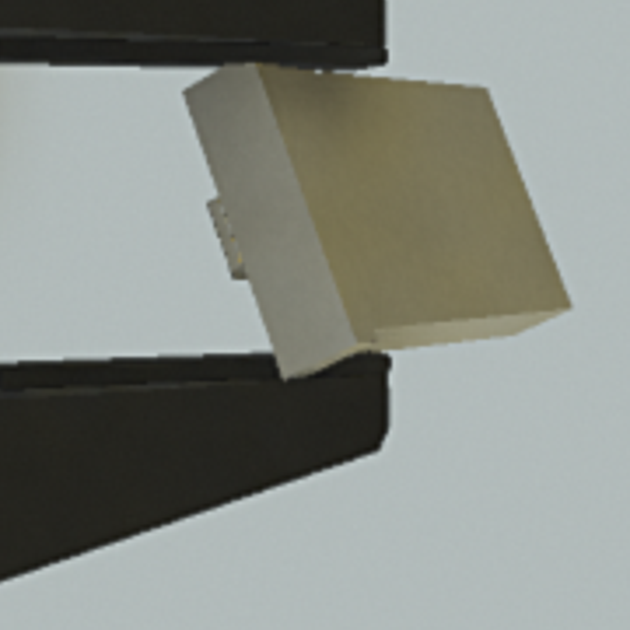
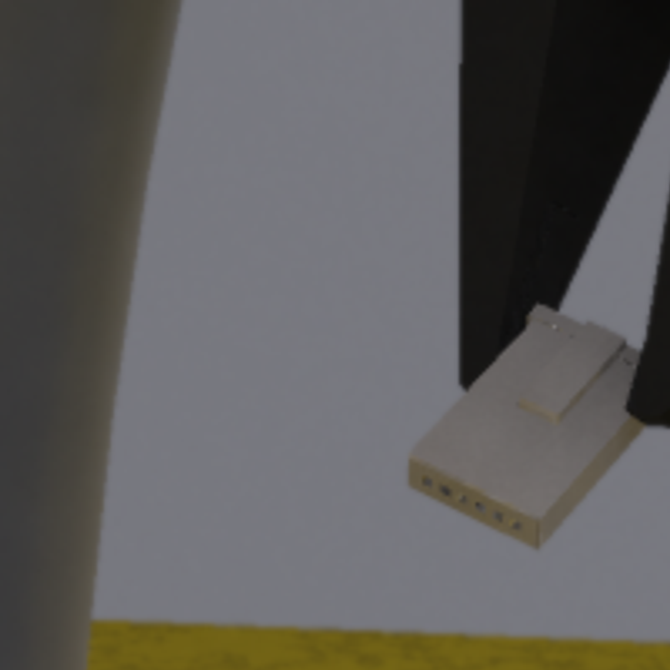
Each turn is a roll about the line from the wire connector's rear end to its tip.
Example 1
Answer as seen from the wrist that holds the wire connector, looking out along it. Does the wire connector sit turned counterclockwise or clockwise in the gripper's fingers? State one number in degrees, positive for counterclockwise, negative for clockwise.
+23
